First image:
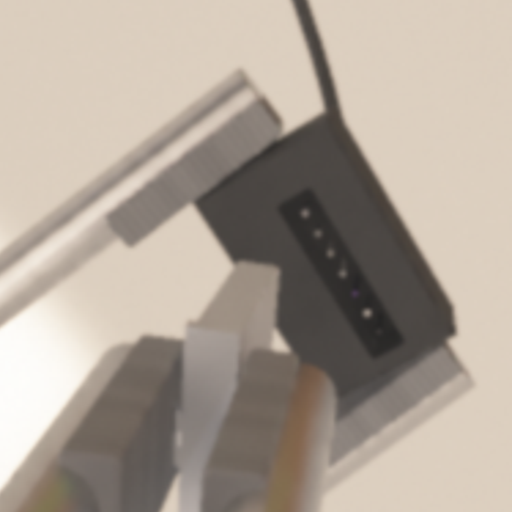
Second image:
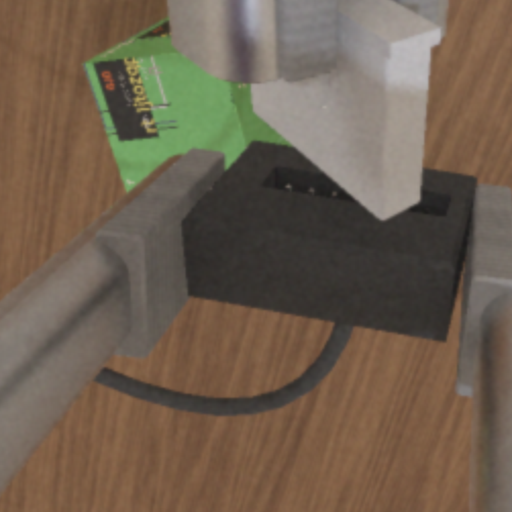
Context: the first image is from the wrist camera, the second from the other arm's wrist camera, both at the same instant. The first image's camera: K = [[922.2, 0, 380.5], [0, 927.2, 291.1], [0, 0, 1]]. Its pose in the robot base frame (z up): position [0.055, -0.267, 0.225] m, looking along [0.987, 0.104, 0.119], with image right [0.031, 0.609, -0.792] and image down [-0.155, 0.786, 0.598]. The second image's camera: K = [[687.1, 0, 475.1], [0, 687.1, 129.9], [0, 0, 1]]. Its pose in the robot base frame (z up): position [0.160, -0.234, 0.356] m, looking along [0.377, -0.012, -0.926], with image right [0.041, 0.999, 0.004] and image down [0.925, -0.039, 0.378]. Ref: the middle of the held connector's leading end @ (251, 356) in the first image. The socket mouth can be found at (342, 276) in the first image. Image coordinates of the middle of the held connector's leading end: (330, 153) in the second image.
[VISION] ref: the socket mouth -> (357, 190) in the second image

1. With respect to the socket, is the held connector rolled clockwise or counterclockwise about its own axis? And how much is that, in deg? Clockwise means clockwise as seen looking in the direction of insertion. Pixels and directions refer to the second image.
Clockwise, 37°
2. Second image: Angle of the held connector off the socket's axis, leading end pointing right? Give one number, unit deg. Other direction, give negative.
1
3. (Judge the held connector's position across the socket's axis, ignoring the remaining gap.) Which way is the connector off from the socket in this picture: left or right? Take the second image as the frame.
left
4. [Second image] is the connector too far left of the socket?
yes
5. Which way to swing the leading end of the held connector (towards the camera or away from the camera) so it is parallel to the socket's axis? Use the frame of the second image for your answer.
Towards
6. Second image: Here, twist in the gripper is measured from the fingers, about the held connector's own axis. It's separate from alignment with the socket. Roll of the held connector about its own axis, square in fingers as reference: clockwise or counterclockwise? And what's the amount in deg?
0°
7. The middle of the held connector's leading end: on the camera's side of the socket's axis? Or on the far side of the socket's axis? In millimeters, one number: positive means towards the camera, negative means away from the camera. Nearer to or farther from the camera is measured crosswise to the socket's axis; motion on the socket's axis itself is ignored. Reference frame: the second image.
15
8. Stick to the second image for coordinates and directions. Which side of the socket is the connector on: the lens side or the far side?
the lens side
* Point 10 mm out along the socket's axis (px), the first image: (338, 295)
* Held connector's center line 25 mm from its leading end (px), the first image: (208, 439)
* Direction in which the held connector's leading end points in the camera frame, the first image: [0.10, -0.38, 0.92]
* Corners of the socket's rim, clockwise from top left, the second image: (275, 165), (452, 195), (445, 217), (259, 186)
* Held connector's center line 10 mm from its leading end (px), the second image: (329, 94)
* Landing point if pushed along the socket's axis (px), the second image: (329, 245)
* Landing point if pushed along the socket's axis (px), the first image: (266, 319)
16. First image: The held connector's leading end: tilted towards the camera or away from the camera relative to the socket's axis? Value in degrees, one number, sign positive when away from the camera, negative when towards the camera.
-4
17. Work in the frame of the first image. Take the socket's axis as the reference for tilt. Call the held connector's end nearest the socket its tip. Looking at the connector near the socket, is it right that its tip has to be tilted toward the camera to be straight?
No
